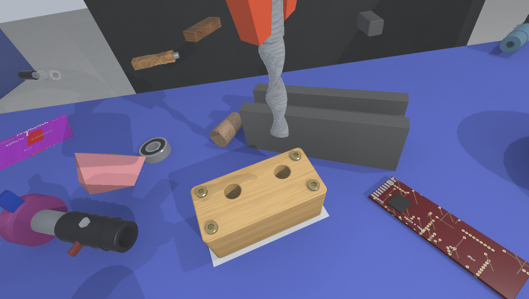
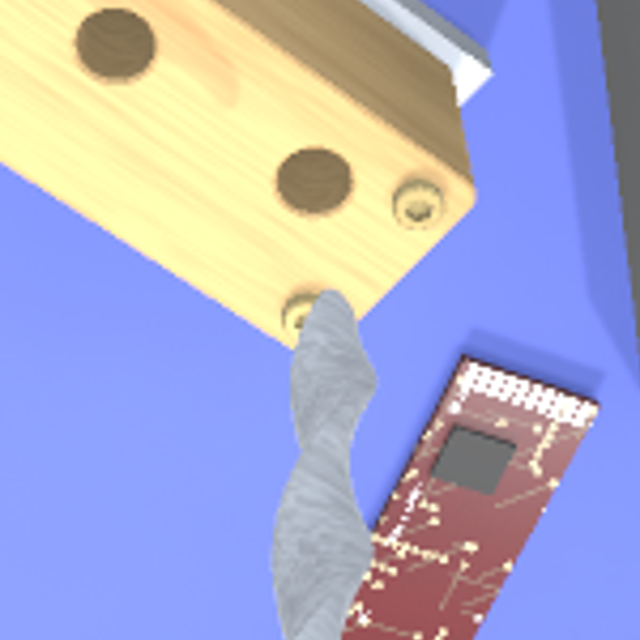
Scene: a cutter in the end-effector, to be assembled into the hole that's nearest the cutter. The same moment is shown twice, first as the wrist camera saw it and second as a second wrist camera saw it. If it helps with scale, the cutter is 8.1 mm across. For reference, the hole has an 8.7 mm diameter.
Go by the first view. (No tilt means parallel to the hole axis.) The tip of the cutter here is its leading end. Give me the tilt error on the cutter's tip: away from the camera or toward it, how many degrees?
Away from the camera, 3.2°

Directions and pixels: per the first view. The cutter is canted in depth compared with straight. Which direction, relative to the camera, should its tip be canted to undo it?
Toward the camera

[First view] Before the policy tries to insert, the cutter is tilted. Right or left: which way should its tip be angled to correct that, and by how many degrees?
Left, 1.8 degrees

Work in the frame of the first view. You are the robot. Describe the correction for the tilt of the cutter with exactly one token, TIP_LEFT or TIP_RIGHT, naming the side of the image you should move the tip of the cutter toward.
TIP_LEFT

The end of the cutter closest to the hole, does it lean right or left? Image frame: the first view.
It leans right.

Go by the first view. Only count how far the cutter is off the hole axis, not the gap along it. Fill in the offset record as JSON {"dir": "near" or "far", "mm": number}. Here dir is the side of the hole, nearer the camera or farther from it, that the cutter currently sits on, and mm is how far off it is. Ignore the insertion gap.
{"dir": "far", "mm": 2.5}

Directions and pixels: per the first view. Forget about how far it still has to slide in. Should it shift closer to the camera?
Yes
